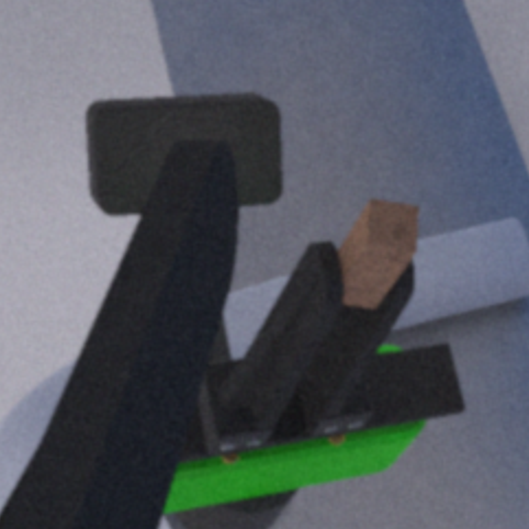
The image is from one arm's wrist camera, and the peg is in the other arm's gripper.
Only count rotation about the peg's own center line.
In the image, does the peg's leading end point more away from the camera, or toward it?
Toward

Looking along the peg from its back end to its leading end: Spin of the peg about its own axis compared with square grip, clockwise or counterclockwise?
Counterclockwise
